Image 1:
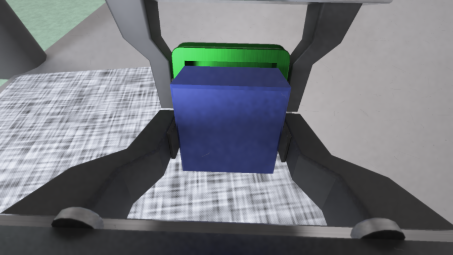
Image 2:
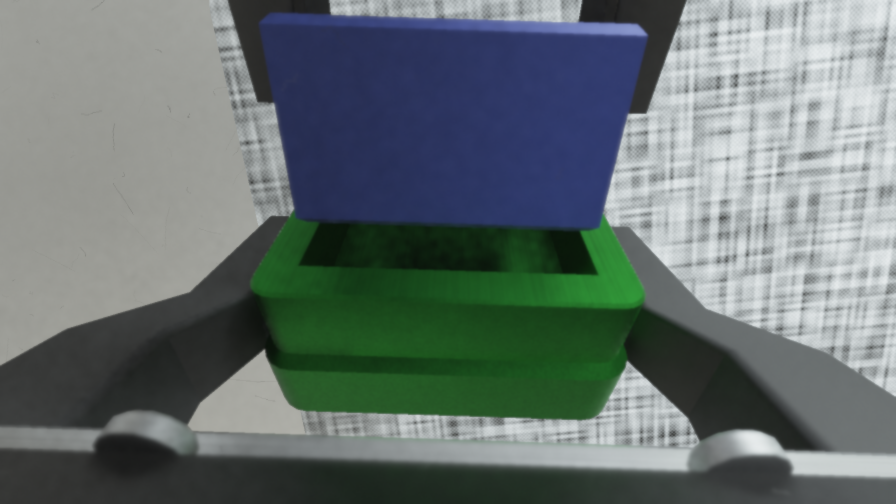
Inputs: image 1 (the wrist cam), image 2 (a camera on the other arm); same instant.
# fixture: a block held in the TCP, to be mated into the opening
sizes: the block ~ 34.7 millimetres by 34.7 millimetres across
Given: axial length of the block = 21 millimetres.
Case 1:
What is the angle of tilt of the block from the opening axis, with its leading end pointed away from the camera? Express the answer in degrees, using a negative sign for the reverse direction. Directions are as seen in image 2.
-8.8
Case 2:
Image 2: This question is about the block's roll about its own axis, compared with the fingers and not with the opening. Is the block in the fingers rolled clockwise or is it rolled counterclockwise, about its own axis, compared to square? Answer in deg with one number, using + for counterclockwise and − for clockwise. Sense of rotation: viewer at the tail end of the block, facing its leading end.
0.0
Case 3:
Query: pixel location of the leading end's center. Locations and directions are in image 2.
[449, 179]
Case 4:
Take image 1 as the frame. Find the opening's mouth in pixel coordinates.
[229, 106]
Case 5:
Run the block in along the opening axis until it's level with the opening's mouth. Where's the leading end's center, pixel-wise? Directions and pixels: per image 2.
[449, 194]
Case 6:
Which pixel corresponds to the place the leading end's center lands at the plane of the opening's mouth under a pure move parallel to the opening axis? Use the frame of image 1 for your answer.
[229, 106]
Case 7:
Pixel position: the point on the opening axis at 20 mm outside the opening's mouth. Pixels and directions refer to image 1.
[228, 124]
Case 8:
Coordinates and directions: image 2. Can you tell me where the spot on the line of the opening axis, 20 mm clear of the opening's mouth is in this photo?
[455, 55]
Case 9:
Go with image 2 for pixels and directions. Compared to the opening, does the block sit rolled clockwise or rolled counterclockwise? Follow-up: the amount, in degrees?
0.0 degrees
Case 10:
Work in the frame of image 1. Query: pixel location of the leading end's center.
[229, 107]
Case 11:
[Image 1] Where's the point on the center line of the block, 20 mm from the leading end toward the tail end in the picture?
[228, 135]
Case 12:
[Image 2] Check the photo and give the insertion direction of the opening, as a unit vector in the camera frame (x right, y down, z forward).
[-0.02, 0.78, 0.63]
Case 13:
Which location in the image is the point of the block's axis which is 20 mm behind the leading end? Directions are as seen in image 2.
[454, 29]
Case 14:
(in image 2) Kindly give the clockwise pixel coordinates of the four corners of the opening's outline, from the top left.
[358, 143], [545, 149], [599, 275], [297, 265]
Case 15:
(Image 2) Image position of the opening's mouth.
[450, 193]
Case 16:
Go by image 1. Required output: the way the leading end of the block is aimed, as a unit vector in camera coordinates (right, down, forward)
[0.03, -0.55, 0.84]
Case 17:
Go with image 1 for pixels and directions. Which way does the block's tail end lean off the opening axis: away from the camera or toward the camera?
Away
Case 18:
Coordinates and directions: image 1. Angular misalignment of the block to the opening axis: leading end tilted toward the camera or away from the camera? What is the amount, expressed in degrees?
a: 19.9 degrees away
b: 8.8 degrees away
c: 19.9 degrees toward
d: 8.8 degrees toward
d
